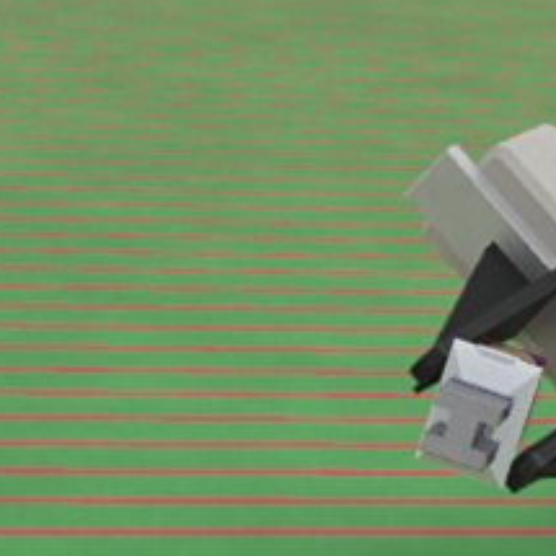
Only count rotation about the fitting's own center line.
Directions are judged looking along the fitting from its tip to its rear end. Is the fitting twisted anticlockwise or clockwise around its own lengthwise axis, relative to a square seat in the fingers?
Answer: Anticlockwise
